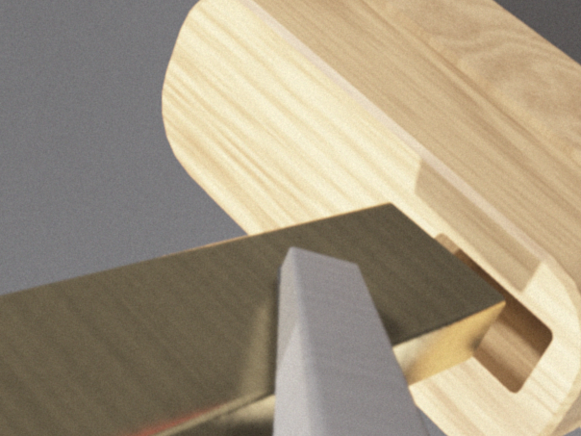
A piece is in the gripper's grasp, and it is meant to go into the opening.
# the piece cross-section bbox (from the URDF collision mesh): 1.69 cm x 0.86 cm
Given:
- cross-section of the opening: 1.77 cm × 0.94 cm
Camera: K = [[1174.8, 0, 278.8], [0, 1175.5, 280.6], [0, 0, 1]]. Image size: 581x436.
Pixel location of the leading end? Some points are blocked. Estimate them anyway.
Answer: (431,278)
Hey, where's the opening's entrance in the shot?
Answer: (476,312)
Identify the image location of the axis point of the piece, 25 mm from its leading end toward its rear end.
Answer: (272,332)
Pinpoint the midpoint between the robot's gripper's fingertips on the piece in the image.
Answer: (292,317)
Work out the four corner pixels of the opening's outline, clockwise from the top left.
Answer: (439,228), (557,334), (515,397), (404,292)
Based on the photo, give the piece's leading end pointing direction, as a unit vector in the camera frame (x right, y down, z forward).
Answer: [0.66, -0.19, 0.73]
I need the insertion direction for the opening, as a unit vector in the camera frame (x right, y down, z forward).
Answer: [0.71, -0.19, 0.68]
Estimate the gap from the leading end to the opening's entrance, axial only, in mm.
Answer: 6.9 mm
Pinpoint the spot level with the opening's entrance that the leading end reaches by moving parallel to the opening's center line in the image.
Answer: (471,266)
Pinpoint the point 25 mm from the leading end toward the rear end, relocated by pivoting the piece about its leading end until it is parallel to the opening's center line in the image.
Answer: (258,332)
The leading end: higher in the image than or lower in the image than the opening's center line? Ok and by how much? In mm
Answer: Higher, 4.9 mm
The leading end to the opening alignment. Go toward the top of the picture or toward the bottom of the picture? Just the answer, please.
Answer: Down
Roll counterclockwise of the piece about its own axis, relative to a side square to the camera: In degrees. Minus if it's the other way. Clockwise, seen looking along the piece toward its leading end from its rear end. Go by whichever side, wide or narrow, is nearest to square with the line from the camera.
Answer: 36
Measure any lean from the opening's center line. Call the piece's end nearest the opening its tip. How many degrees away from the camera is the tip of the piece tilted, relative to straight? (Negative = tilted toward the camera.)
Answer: 4°
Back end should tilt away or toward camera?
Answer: away
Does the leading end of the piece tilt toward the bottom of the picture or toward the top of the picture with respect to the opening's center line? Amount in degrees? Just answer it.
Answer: Up, 1°
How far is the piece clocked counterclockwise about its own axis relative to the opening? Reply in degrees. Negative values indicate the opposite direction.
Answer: 0
